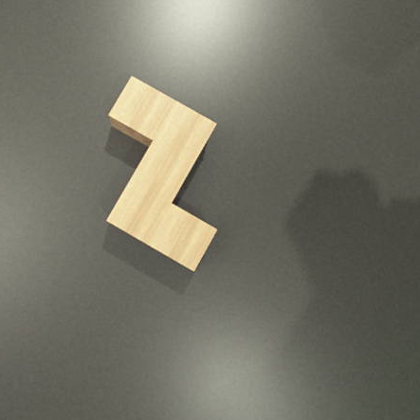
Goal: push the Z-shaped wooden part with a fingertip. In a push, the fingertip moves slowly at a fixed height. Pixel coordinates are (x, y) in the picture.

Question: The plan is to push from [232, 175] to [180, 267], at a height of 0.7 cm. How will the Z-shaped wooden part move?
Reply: It slides, and turns clockwise by about 35° (seen from above).
